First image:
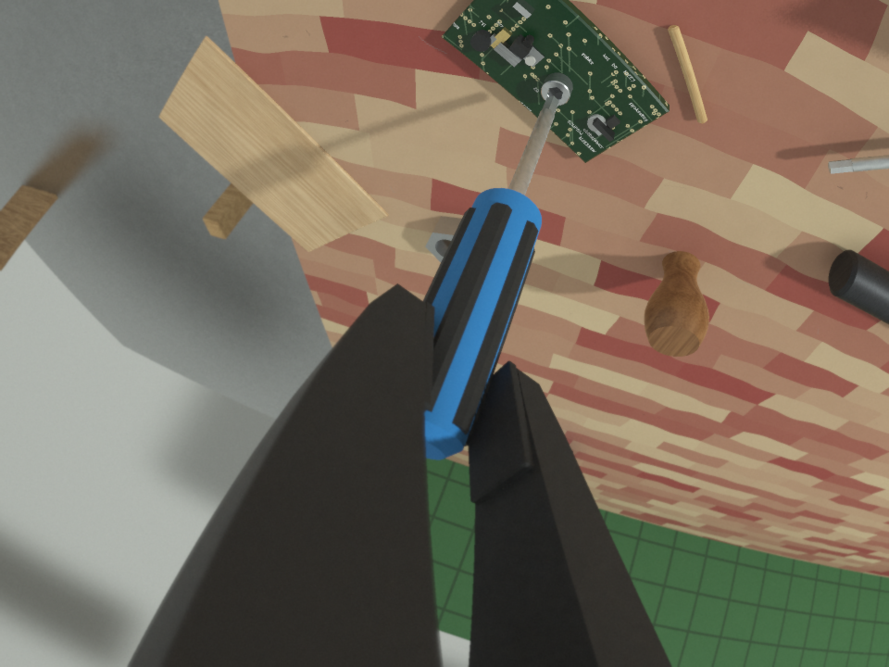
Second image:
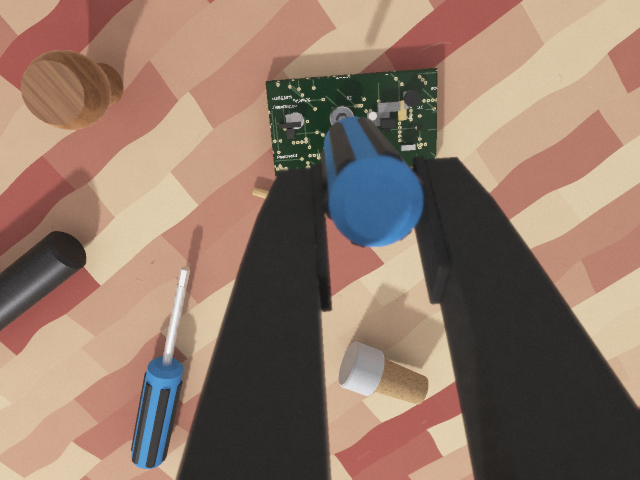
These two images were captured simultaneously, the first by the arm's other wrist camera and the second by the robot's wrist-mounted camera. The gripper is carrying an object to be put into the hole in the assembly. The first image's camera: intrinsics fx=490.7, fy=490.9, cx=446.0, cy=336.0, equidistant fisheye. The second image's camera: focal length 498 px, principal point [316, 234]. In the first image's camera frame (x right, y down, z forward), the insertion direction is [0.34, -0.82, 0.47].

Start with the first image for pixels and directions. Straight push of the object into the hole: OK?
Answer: Yes. It's lined up and straight, so push it straight in.
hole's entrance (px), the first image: [555, 93]
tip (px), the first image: [552, 101]
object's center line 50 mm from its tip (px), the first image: [519, 183]
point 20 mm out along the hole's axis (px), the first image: [544, 120]
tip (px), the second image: [342, 121]
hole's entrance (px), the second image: [342, 118]
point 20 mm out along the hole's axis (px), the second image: [344, 124]
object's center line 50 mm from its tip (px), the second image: [350, 139]
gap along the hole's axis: 0.0061 m
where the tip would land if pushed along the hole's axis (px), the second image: [342, 119]
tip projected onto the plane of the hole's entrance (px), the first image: [555, 93]
